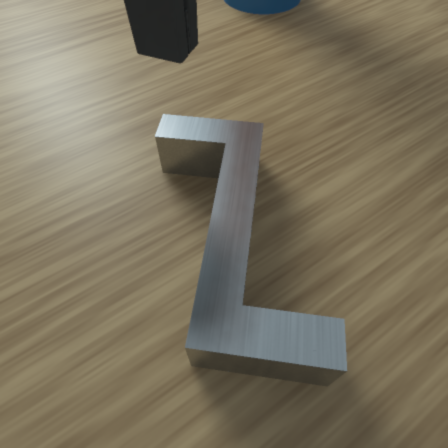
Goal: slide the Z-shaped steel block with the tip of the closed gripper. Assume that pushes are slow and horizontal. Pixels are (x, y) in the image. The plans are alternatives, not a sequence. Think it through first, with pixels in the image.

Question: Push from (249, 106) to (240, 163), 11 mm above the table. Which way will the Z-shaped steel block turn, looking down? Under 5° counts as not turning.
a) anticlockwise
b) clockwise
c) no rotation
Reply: Center of mass: (232, 228)
Looking along the push, its line passes 1 mm right of the center of mass.
That leaves almost no lever to turn it.
Answer: c

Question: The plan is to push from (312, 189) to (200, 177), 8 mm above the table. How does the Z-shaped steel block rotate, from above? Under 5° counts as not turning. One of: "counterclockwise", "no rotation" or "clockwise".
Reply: Center of mass: (232, 228)
Looking along the push, its line passes 43 mm right of the center of mass.
Pushing on the right turns it counterclockwise.
Answer: counterclockwise

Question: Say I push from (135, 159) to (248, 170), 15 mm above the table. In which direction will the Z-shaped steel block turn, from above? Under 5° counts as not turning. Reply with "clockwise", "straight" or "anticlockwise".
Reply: Center of mass: (232, 228)
Looking along the push, its line passes 47 mm left of the center of mass.
Pushing on the left turns it clockwise.
Answer: clockwise

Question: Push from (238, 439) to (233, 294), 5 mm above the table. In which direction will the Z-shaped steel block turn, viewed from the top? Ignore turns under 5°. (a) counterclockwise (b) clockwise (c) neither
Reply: Center of mass: (232, 228)
The line of the push goes through the center of mass.
That leaves almost no lever to turn it.
Answer: c

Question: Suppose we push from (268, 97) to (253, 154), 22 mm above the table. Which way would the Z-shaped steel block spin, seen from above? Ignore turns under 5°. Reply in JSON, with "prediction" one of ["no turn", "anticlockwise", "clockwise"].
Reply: Center of mass: (232, 228)
Looking along the push, its line passes 2 mm left of the center of mass.
That leaves almost no lever to turn it.
Answer: {"prediction": "no turn"}

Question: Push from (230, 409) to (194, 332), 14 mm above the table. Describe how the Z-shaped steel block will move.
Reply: Center of mass: (232, 228)
Looking along the push, its line passes 44 mm left of the center of mass.
Pushing on the left turns it clockwise.
Answer: It slides, and turns clockwise by about 10° (seen from above).

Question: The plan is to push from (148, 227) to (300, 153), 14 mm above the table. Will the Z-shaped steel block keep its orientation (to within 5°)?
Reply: Center of mass: (232, 228)
Looking along the push, its line passes 27 mm left of the center of mass.
Pushing on the left turns it clockwise.
Answer: No

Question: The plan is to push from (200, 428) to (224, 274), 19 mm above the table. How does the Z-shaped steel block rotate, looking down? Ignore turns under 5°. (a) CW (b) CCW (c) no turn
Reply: Center of mass: (232, 228)
The line of the push goes through the center of mass.
That leaves almost no lever to turn it.
Answer: c
